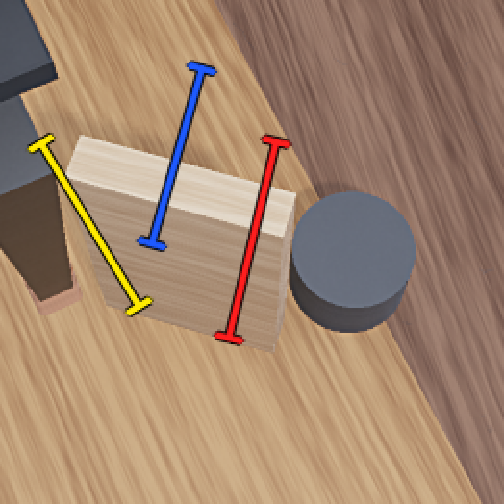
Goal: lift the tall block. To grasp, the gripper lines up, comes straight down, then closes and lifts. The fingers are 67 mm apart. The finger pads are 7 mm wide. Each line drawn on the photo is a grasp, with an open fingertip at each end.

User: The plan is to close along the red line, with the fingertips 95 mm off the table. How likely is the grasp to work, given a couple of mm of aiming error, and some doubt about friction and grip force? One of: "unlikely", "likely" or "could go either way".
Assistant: likely
